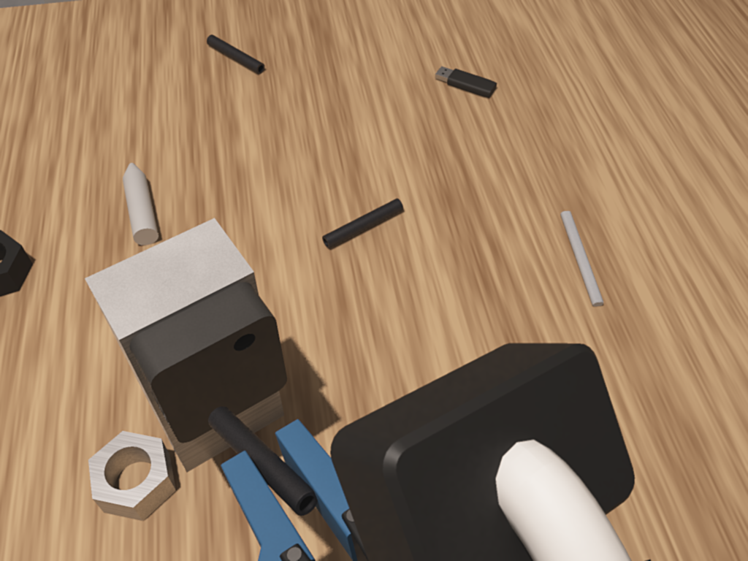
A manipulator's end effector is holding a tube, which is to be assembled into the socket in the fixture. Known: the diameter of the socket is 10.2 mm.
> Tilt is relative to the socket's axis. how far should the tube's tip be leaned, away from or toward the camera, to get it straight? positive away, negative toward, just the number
-20°

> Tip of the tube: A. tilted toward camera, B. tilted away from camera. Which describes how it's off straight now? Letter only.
B

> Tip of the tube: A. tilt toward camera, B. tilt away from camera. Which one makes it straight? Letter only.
A

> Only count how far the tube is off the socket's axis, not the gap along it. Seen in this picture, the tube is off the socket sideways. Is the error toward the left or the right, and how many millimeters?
Toward the left, 24.6 mm

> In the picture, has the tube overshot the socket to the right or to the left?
It has overshot to the left.

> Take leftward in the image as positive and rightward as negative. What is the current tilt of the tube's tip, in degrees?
10°

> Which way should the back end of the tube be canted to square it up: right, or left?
It should be canted left.

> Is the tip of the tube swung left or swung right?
It's swung left.
